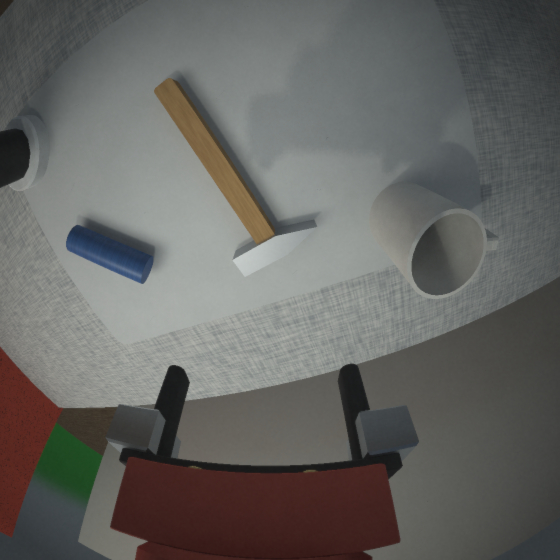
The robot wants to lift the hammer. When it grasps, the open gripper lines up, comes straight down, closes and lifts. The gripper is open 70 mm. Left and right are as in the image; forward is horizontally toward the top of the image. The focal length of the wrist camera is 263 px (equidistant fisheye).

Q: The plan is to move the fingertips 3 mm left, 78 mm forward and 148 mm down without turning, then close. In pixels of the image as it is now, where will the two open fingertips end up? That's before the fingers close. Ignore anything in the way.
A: (221, 161) and (306, 157)

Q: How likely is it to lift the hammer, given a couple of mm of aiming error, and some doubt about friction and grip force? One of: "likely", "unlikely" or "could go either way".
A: unlikely

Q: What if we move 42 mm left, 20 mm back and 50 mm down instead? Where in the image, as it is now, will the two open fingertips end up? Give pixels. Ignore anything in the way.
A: (155, 332) and (255, 334)

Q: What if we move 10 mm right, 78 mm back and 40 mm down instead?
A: (236, 398) and (327, 395)

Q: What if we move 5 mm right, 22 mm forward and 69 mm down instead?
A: (217, 264) and (330, 261)

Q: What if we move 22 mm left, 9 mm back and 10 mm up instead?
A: (146, 398) and (290, 405)
